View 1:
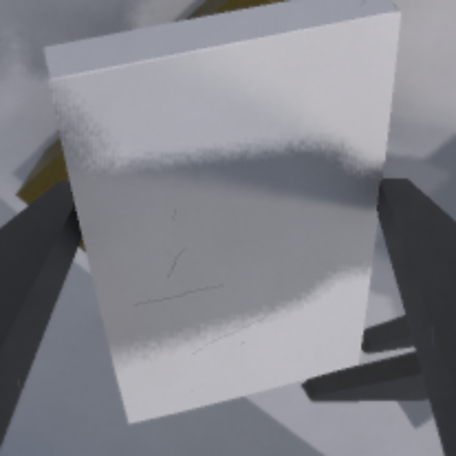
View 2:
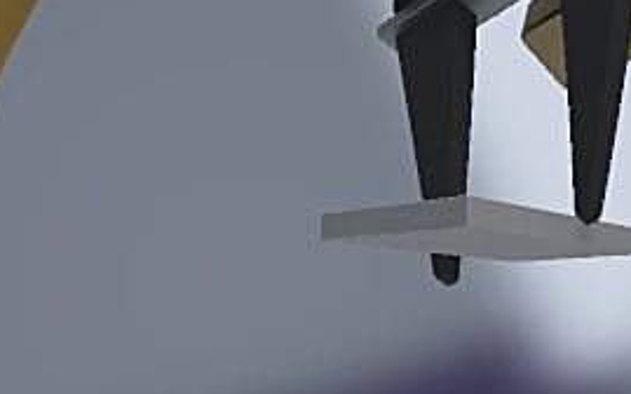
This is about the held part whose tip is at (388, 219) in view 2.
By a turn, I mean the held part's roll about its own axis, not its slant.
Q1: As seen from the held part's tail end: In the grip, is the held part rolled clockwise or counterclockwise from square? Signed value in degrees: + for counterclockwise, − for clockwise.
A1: +17
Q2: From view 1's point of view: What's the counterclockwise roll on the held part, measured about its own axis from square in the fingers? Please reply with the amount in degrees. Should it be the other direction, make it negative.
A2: +17
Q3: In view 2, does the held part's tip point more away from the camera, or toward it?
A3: toward
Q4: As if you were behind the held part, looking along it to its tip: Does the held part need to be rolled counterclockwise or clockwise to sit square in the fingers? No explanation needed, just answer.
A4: clockwise
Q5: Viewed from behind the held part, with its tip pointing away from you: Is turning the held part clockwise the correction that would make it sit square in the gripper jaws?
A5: yes
